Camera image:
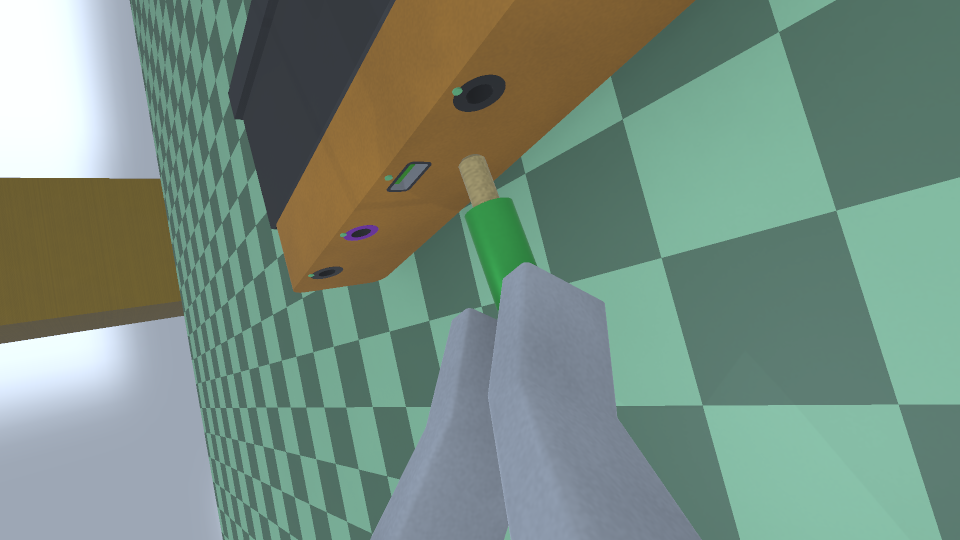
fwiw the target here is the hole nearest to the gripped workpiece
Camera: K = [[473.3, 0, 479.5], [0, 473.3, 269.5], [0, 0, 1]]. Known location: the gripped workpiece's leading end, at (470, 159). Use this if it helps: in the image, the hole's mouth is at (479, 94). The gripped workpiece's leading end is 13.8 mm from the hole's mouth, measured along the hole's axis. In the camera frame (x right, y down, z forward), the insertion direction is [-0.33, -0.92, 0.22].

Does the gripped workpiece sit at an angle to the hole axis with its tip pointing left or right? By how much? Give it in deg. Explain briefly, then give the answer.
Tip at (470, 159)
20 mm back along its center line: (504, 252)
If it were straight, that would be at (505, 251)
The difference has a component of 1.1 px left
At about 5.33 px/mm, that's 1.1 / 5.33 = 0.2 mm
Its tail end leans asin(0.2 / 20) = 1° that way, so its tip points right
So: 1° right
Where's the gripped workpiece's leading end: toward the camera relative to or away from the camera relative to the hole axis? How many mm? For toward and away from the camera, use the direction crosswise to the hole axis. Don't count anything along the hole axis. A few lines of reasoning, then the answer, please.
Tip at (470, 159), hole at (479, 94)
Gap along the axis ≈ 13.8 mm
Pushed straight in, it lands at (448, 100)
Its miss has a component of 6.0 px toward the camera
Scale that way ≈ 2.77 px/mm
Offset = 6.0 / 2.77 = 2.2 mm
So: 2.2 mm toward
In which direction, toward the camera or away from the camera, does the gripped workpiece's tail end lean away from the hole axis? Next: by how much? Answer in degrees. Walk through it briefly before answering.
Tip at (470, 159)
20 mm back along its center line: (504, 252)
If it were straight, that would be at (505, 251)
The difference has a component of 0.6 px away from the camera
At about 1.3 px/mm, that's 0.6 / 1.3 = 0.5 mm
Its tail end leans asin(0.5 / 20) = 1° that way, so its tip points toward the camera
So: 1° away
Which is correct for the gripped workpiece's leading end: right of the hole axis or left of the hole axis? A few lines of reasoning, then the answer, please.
Tip at (470, 159), hole at (479, 94)
Gap along the axis ≈ 13.8 mm
Pushed straight in, it lands at (448, 100)
Its miss has a component of 31.2 px left
Scale that way ≈ 4.9 px/mm
Offset = 31.2 / 4.9 = 6.4 mm
So: Left
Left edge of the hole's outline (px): (465, 99)
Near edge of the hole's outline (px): (476, 85)
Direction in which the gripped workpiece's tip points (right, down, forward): [-0.32, -0.92, 0.20]
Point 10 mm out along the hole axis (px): (495, 135)
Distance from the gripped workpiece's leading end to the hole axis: 6.7 mm
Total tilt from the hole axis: 1°
